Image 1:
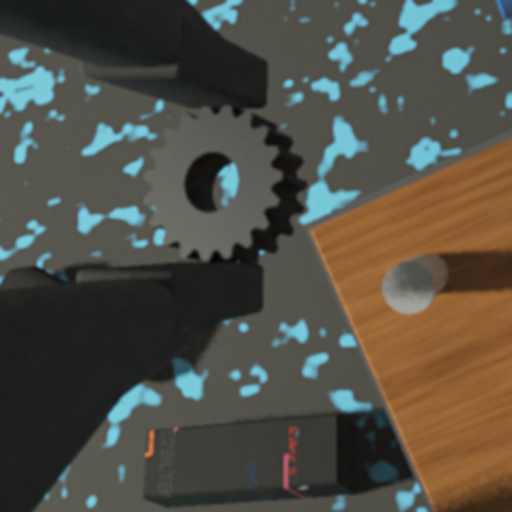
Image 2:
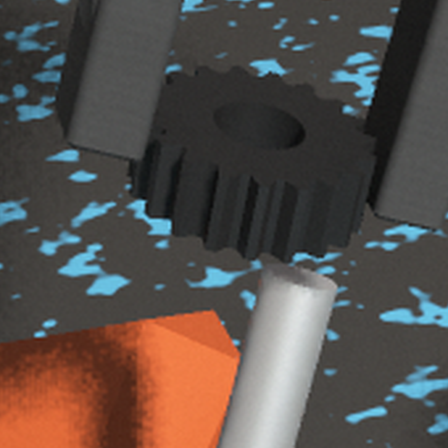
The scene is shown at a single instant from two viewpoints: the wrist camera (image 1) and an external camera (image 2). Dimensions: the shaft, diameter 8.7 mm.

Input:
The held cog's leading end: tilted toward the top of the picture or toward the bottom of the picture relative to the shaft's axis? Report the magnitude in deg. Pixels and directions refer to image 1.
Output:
down, 7°
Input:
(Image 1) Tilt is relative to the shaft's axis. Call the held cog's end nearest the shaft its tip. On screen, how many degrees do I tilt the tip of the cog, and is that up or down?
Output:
7°, up
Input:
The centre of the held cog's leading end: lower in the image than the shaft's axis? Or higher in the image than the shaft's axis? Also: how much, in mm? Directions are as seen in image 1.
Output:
higher, 15.5 mm
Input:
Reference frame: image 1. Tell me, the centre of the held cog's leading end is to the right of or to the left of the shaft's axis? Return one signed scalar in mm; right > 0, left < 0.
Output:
-25.4
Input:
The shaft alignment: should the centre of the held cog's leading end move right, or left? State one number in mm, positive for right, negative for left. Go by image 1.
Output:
25.4
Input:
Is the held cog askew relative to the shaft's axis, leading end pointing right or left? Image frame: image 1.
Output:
right
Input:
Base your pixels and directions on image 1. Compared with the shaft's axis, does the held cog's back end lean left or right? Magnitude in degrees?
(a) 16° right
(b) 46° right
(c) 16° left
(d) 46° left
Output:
c
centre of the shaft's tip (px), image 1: (408, 287)
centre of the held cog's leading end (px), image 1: (238, 190)
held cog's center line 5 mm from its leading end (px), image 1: (222, 185)
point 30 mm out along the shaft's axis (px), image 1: (392, 299)
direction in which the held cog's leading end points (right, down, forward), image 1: [0.37, 0.10, 0.92]
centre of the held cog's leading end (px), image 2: (245, 197)
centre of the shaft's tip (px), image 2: (301, 276)
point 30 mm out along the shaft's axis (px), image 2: (369, 20)
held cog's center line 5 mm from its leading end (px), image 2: (254, 154)
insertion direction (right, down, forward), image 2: [-0.30, 0.90, 0.32]
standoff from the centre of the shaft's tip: 13.1 mm
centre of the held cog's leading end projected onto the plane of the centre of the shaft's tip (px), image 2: (214, 319)
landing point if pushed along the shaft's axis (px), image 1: (256, 193)
